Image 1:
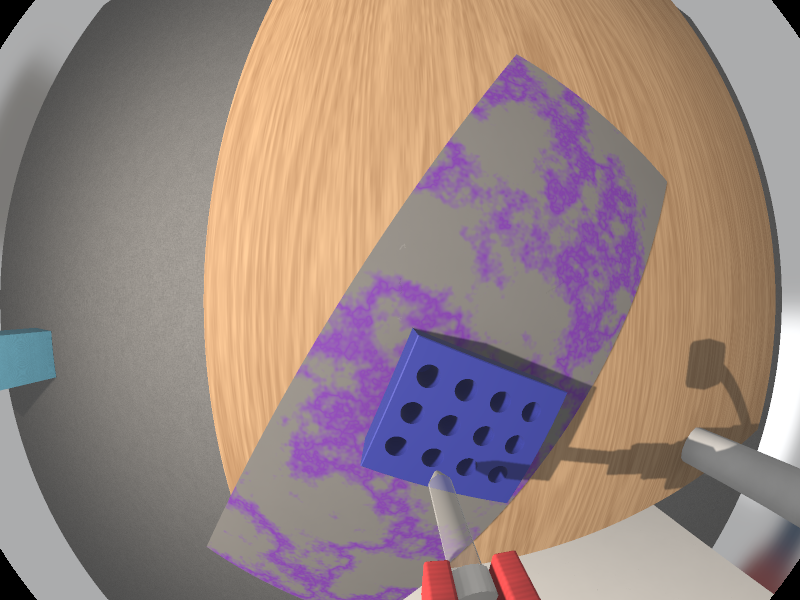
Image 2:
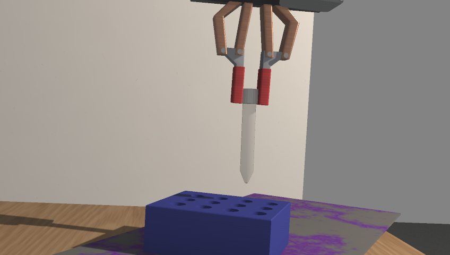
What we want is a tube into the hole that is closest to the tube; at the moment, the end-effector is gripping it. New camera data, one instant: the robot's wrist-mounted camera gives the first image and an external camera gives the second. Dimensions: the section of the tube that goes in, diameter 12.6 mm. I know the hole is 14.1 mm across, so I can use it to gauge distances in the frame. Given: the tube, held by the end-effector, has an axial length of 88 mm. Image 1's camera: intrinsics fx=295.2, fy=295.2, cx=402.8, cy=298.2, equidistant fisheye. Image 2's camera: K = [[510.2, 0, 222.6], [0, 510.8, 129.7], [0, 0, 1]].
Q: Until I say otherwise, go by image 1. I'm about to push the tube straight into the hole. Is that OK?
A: Yes. It's lined up and straight, so guide it straight in.
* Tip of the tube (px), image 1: (436, 472)
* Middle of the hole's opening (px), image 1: (432, 457)
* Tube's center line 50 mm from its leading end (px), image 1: (454, 533)
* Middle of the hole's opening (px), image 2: (245, 201)
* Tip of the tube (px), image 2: (246, 182)
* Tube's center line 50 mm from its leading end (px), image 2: (248, 129)
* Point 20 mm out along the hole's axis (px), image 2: (246, 179)
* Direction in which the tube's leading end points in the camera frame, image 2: [-0.04, 1.00, 0.01]
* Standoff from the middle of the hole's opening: 17.2 mm
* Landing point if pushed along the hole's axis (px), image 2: (245, 201)
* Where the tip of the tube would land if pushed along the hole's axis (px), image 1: (432, 458)
